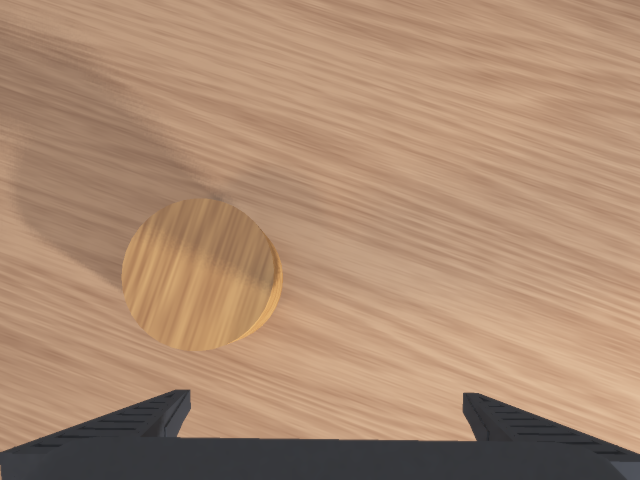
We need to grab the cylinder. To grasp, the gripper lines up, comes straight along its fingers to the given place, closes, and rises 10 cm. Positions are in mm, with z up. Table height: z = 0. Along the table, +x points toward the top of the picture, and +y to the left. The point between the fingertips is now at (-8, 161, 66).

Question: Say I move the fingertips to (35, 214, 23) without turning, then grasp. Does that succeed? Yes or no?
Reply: Yes

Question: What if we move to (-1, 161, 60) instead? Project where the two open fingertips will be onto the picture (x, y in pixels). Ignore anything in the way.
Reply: (196, 376) and (456, 379)

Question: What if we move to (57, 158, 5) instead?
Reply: (235, 236) and (428, 237)

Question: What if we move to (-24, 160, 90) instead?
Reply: (171, 469) and (491, 473)
